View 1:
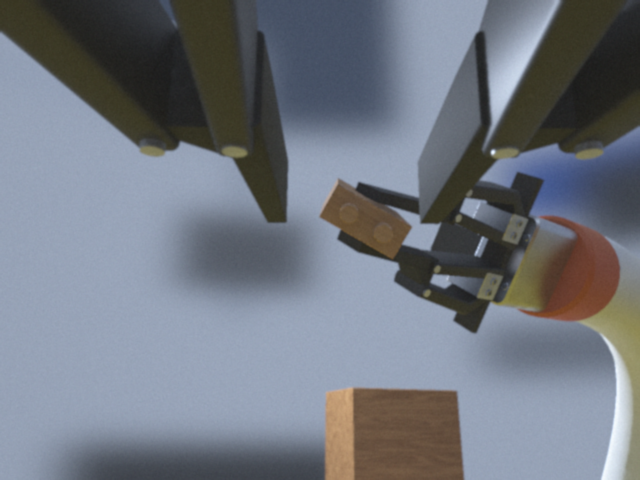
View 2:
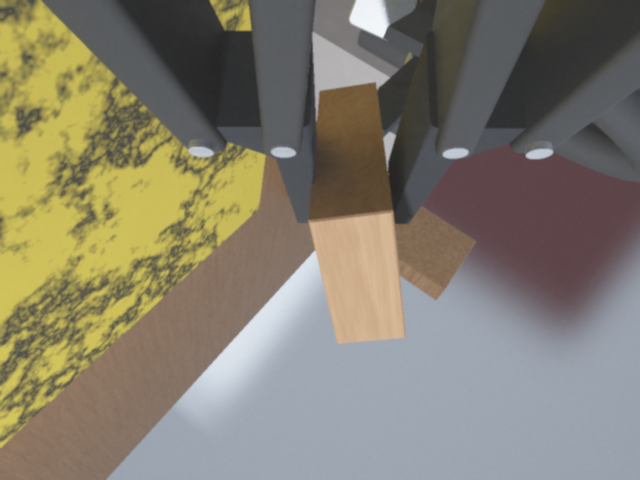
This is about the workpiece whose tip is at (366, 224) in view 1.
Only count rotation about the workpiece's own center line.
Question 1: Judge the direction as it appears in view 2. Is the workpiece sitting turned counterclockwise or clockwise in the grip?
Counterclockwise

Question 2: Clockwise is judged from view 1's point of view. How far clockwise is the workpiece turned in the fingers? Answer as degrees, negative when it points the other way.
+10

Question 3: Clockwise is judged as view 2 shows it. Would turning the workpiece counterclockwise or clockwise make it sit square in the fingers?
Clockwise
